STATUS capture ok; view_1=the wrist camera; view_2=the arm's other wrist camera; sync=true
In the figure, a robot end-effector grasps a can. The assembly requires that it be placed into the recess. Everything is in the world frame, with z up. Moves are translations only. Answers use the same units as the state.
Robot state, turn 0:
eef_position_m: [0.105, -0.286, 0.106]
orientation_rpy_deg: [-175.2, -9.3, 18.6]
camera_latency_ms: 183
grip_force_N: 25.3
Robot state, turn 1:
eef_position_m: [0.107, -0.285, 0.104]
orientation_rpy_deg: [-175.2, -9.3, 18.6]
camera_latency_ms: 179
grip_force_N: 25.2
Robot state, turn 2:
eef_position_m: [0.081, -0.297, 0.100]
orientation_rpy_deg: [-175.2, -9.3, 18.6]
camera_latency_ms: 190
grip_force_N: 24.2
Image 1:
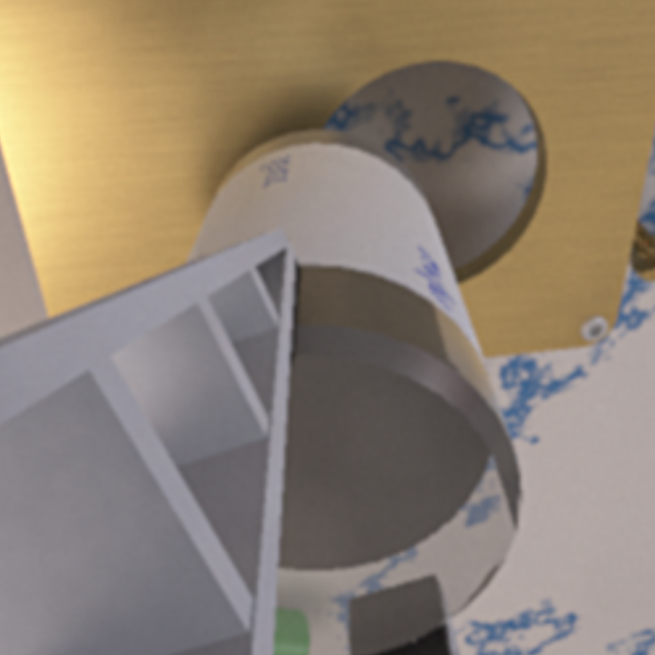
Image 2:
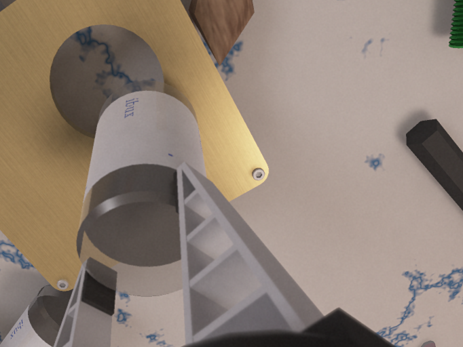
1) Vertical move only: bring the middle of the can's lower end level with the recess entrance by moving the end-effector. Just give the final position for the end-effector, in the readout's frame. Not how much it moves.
[0.081, -0.297, 0.094]
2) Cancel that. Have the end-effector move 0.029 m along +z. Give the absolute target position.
[0.081, -0.297, 0.129]
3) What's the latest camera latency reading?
190 ms
